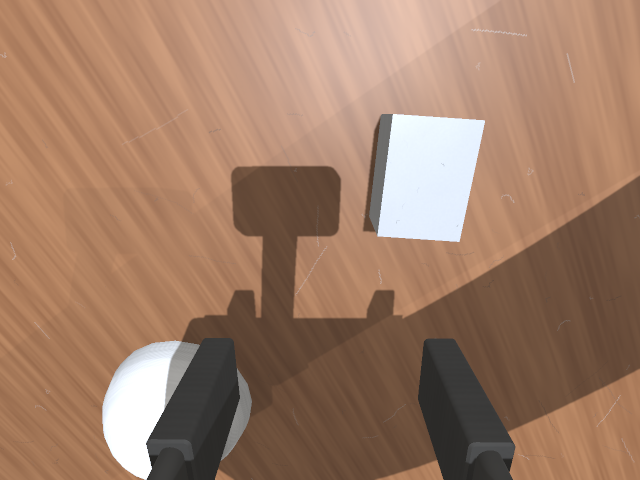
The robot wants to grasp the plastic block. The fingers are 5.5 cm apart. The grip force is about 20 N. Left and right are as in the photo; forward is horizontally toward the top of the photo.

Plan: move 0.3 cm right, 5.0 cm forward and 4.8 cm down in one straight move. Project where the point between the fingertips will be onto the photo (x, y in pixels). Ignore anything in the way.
(336, 177)

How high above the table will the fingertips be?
1.4 cm

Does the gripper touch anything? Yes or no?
Yes

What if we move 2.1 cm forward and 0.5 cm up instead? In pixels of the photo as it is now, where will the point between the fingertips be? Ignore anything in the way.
(328, 316)

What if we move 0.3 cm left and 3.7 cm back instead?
(317, 460)

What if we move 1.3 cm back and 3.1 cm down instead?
(328, 342)

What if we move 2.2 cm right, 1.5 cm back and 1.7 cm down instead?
(389, 372)

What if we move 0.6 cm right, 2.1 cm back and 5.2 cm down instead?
(340, 330)

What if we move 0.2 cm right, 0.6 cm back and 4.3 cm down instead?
(333, 310)

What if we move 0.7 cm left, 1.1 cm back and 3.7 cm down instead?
(311, 329)

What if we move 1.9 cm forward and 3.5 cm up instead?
(329, 416)
